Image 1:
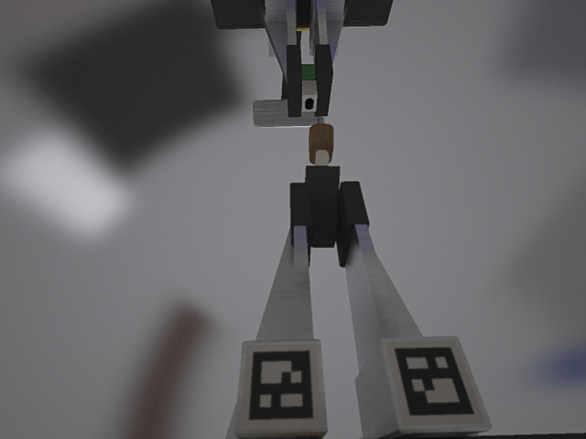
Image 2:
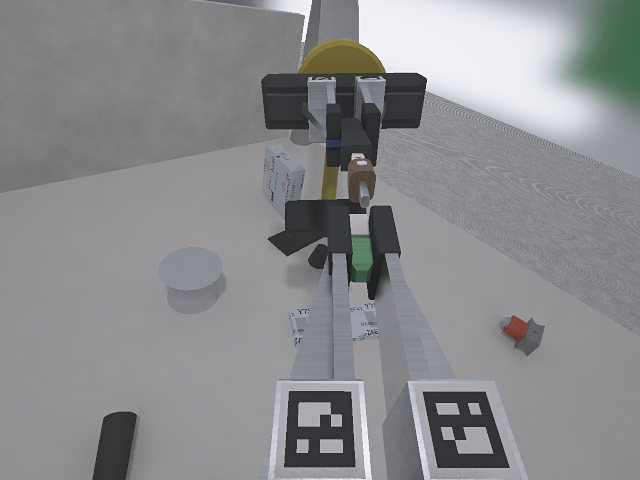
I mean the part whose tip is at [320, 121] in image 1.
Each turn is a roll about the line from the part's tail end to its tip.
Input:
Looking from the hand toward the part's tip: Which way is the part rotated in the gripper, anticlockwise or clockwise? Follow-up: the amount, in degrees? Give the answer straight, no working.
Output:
0 deg
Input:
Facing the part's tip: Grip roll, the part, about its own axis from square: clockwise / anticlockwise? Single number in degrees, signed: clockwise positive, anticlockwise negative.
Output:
0
